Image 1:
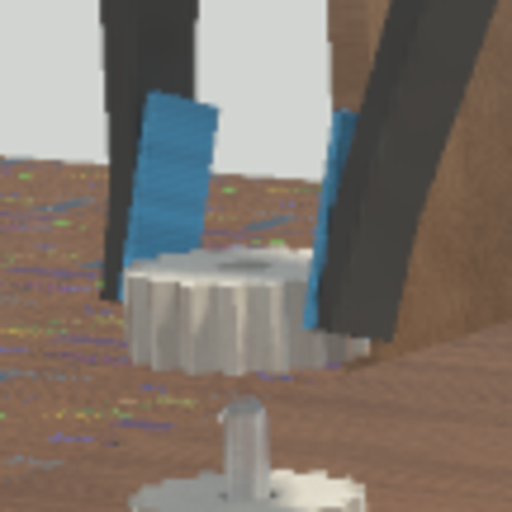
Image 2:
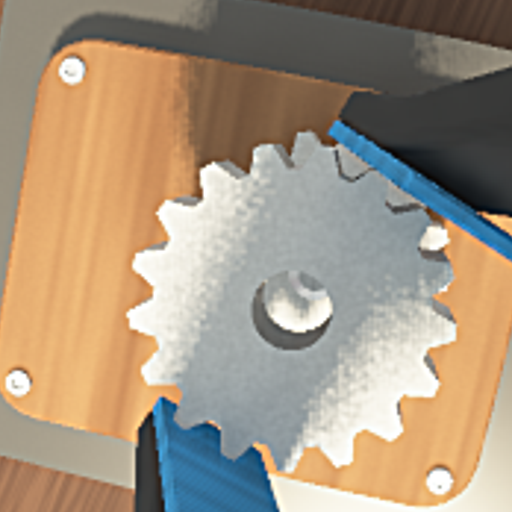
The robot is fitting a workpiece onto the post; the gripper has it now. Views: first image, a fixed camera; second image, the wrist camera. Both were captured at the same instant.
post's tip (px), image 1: [243, 403]
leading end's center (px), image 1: [248, 352]
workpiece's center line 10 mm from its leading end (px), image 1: [245, 289]
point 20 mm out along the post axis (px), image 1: [236, 278]
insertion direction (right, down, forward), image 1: [-0.01, 0.96, 0.27]
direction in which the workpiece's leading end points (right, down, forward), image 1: [-0.01, 0.96, 0.27]
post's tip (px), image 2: [314, 274]
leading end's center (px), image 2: [299, 294]
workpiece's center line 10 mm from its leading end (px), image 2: [293, 306]
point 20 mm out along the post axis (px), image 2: [306, 294]
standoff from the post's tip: 8.6 mm
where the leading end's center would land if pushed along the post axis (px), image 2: [303, 286]
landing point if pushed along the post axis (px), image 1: [251, 405]
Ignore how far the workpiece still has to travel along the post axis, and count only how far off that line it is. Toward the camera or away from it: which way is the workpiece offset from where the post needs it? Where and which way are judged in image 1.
Toward
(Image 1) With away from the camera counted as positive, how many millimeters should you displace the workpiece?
1.8 mm
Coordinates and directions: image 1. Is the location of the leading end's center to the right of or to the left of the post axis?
right
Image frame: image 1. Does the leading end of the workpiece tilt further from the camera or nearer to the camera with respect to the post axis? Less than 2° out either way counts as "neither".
neither
